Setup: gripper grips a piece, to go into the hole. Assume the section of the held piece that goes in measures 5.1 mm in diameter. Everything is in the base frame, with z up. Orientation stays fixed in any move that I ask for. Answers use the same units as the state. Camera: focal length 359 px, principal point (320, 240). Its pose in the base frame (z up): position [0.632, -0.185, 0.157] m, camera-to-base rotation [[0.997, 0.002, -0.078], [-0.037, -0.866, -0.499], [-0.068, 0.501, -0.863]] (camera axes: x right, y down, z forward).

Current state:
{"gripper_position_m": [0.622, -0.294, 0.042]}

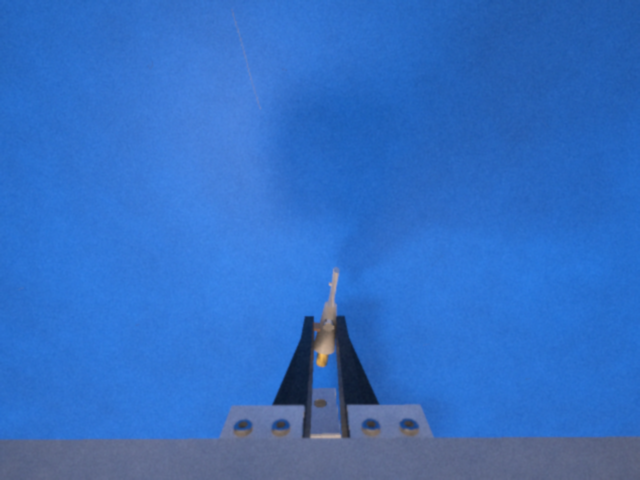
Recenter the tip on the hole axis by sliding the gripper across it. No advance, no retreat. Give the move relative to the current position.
[-0.001, 0.000, -0.001]
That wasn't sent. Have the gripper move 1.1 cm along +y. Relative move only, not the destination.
[0.000, 0.011, 0.000]
